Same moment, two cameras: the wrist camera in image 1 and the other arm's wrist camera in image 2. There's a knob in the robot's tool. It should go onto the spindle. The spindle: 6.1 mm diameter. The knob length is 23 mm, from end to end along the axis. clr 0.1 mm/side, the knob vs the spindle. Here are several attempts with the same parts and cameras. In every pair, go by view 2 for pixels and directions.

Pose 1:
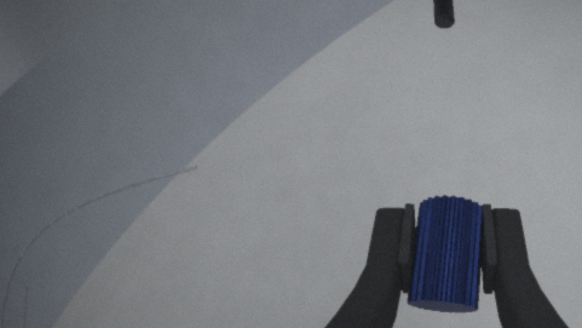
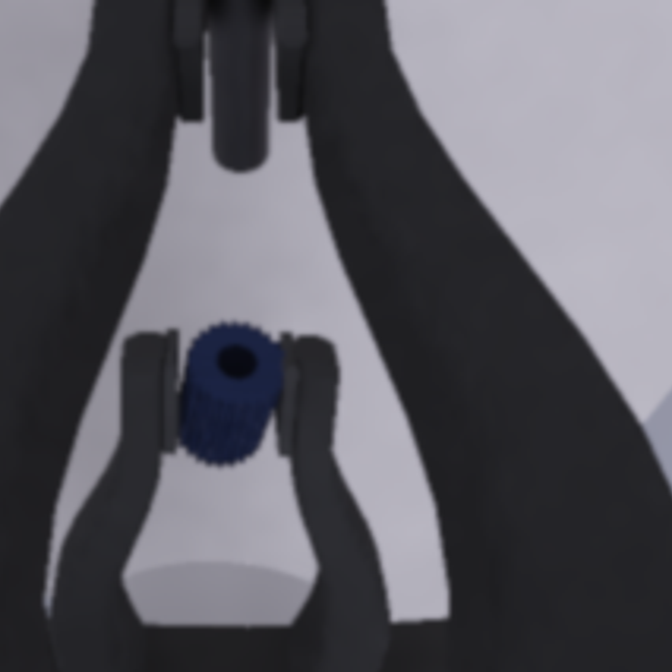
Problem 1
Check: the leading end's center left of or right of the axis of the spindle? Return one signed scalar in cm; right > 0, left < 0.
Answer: -0.09
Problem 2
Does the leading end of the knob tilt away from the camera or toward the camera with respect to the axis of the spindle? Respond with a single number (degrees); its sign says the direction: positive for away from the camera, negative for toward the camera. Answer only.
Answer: +3
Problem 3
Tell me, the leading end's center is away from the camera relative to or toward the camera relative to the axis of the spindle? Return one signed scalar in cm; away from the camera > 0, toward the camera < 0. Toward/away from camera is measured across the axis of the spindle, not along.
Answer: +0.44
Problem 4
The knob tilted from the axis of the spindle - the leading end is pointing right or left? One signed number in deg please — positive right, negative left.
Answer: +8

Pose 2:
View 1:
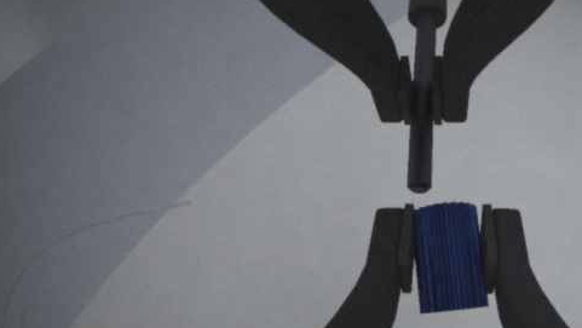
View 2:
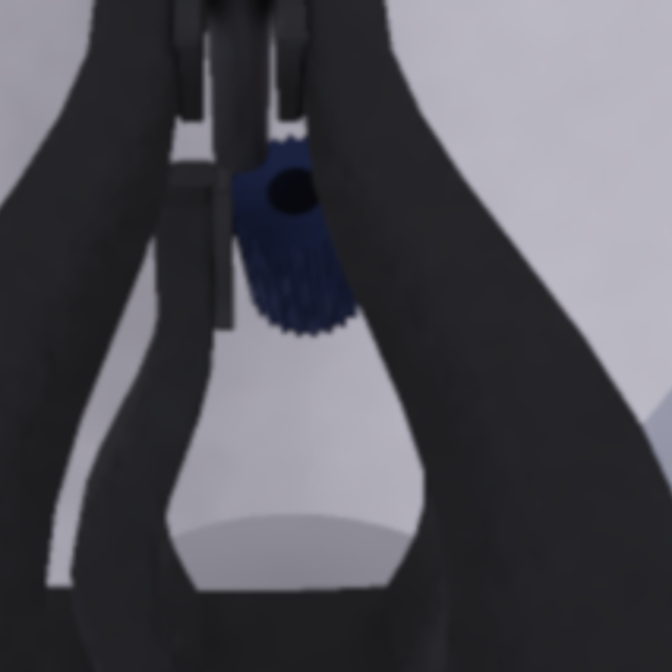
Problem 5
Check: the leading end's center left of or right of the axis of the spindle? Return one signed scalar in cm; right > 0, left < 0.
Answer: +0.60
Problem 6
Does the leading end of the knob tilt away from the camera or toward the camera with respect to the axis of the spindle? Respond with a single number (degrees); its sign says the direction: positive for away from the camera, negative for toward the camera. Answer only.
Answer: -5
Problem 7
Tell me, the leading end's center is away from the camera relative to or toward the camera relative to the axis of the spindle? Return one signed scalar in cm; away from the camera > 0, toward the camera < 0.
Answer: -0.04
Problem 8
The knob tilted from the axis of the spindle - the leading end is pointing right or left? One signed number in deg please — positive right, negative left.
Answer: -6

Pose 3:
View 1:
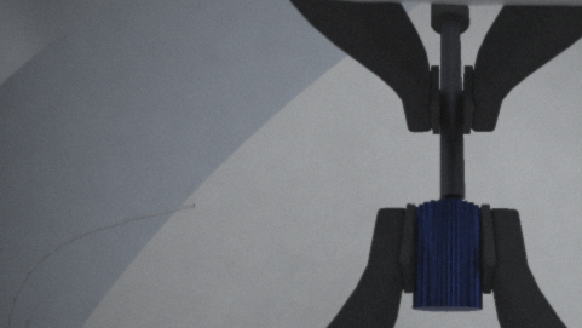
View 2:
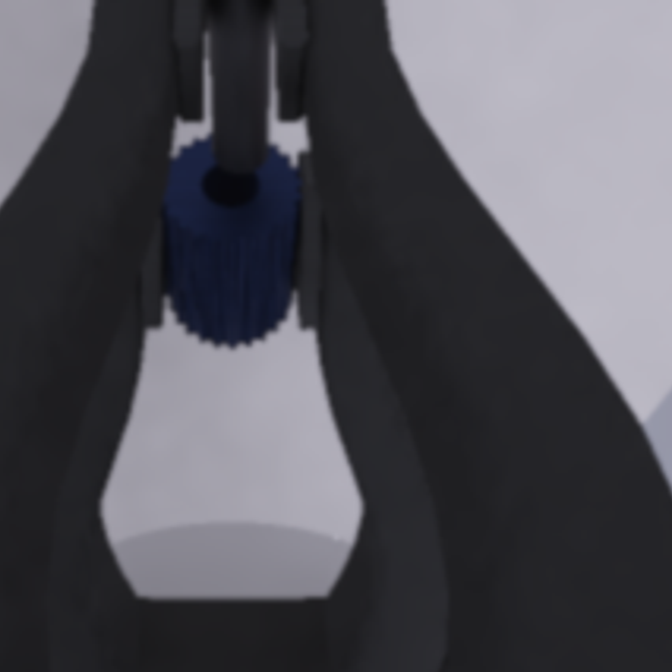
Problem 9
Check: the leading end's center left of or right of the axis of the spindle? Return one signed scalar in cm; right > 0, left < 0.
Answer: -0.11
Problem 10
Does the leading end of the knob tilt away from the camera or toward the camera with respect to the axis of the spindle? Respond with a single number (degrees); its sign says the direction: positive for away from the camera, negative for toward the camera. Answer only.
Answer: +1
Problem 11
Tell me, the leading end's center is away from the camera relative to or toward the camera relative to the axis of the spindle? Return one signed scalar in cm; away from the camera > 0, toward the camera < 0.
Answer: -0.17
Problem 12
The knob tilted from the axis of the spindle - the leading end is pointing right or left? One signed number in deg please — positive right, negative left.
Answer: +1
